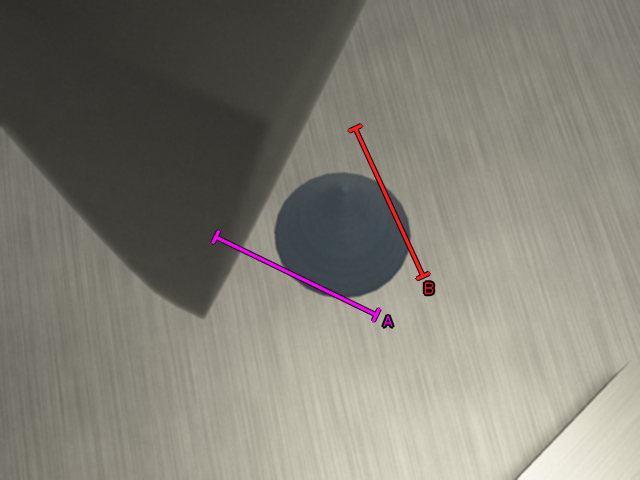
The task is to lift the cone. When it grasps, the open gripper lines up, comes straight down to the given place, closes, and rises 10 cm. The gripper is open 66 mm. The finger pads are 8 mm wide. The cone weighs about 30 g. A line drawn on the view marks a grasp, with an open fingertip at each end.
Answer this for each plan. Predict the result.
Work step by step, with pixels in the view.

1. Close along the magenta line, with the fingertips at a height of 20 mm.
Open fingertips: (215, 237) and (376, 314)
Way in: clear.
Between the pads: nothing. They close 12 mm to the side of it.
Answer: The fingers miss it, and close on air.
